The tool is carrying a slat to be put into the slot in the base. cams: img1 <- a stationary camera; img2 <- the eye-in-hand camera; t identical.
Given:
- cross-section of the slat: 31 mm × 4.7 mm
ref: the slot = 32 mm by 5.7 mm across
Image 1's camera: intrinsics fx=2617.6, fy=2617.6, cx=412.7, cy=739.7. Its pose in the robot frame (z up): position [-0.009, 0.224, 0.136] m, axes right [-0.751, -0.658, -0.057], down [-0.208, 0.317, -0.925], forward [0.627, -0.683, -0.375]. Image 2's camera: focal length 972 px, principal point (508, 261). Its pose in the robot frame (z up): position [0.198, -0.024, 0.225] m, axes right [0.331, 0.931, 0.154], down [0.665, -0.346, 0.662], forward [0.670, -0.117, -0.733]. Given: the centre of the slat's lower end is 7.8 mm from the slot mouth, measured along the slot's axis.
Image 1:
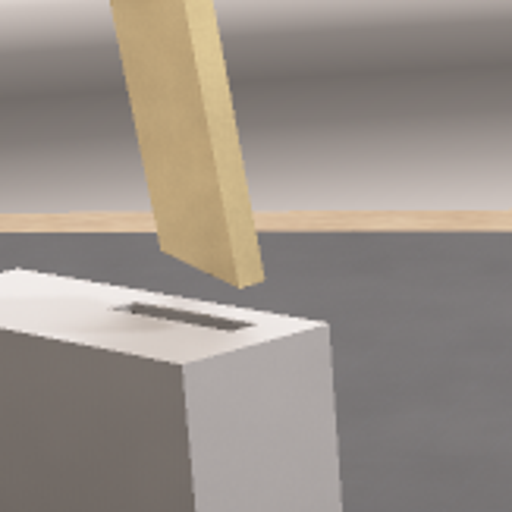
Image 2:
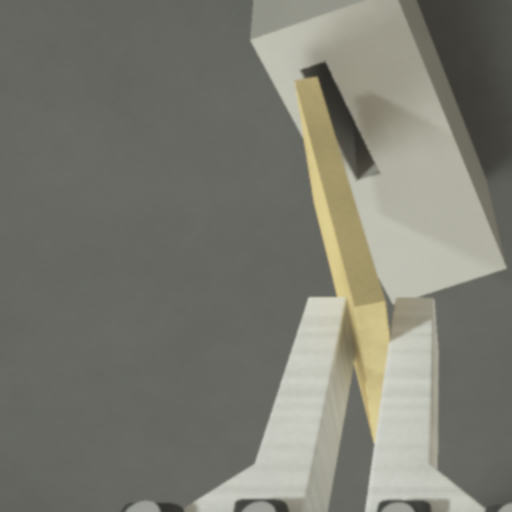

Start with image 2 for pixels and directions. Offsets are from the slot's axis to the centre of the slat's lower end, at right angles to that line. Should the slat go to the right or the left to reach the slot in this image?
The right

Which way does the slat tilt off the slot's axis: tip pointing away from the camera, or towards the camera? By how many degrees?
Away, 4°

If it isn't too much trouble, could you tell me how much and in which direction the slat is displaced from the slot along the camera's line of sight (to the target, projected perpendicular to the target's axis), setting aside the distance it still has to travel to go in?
0.7 mm toward the camera

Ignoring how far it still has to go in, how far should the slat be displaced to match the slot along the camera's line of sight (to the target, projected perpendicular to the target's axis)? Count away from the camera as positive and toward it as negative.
+0.7 mm

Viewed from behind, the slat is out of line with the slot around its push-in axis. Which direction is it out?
Clockwise

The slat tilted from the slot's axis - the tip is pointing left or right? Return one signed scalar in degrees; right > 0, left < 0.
-8
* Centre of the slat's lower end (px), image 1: (211, 265)
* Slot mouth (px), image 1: (181, 315)
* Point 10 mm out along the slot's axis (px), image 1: (175, 256)
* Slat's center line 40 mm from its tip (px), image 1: (164, 27)
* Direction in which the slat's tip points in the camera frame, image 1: [0.15, 0.87, 0.47]
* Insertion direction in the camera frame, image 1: [0.06, 0.93, 0.37]
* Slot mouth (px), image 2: (342, 124)
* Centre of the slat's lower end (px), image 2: (315, 141)
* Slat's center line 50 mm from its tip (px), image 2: (354, 285)
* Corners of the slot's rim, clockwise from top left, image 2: (300, 70), (325, 61), (380, 173), (357, 181)
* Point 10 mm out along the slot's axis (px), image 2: (343, 150)
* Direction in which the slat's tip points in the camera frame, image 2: [-0.29, -0.60, 0.74]
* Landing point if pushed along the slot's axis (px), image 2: (315, 122)
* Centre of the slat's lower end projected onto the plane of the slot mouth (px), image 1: (215, 311)
